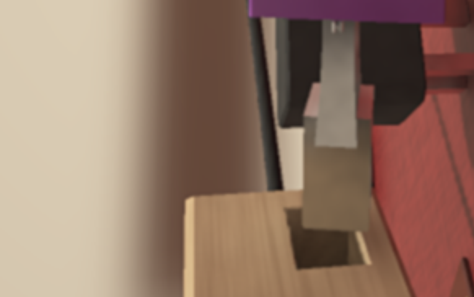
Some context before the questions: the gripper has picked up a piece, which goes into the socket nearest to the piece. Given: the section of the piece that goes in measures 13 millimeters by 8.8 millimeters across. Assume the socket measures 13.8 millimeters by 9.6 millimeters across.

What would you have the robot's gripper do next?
Tilt the piece's tail end 6° toward the camera, pivoting on its tip. Roll it 14° counterclockwise, as seen from its tail end. Move the piece 0.18 cm left. Then slide it straight in.

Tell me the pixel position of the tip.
[338, 207]

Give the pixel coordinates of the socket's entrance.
[325, 234]

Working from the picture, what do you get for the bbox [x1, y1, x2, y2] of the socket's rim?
[285, 203, 369, 268]

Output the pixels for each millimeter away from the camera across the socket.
4.4

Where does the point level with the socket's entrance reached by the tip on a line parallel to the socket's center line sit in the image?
[338, 232]

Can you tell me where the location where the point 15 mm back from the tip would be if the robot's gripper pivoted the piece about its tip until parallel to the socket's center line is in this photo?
[341, 106]
